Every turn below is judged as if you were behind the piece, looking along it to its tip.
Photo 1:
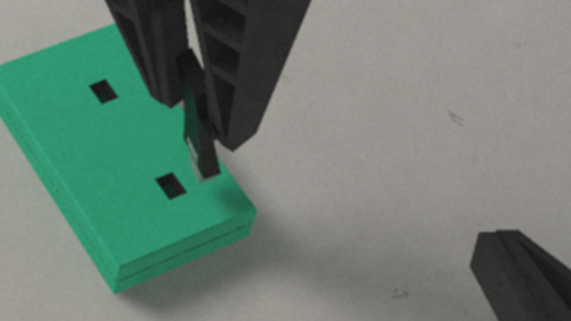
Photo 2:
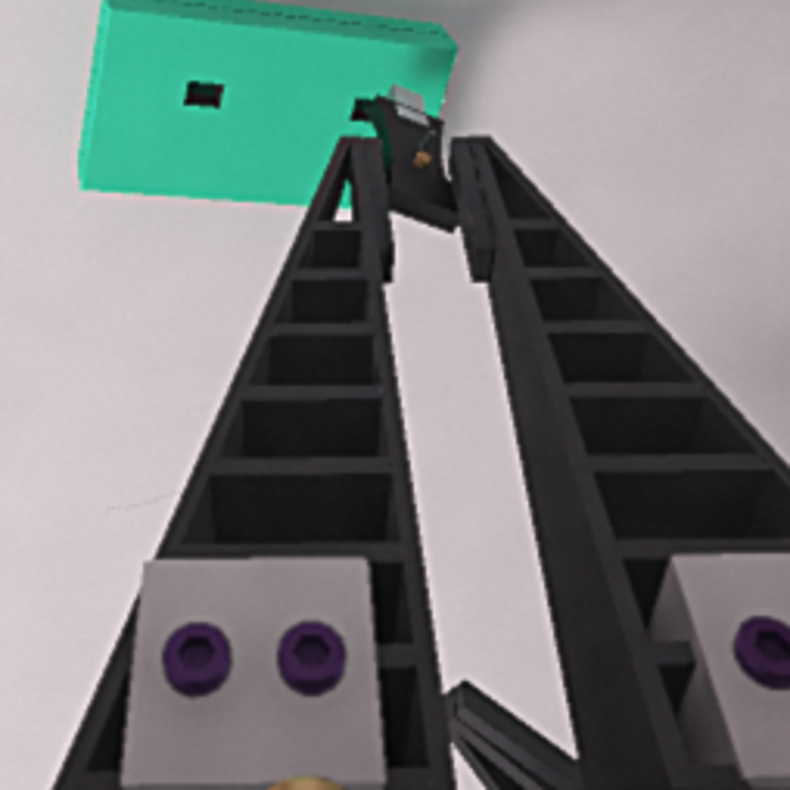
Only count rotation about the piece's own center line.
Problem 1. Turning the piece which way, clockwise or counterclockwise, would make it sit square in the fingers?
Counterclockwise
